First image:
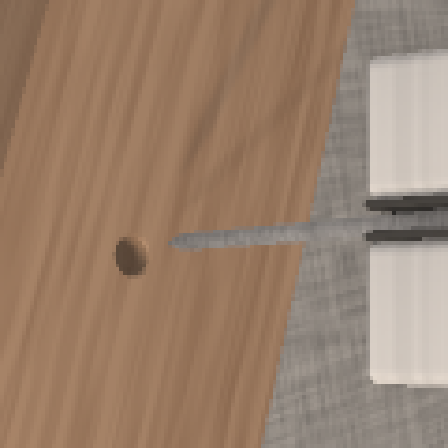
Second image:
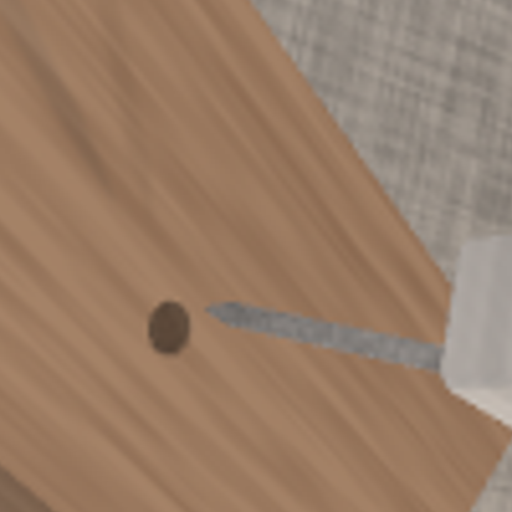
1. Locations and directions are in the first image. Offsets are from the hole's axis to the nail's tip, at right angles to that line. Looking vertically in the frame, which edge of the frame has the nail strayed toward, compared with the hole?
The top edge
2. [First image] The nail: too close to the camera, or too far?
Too far
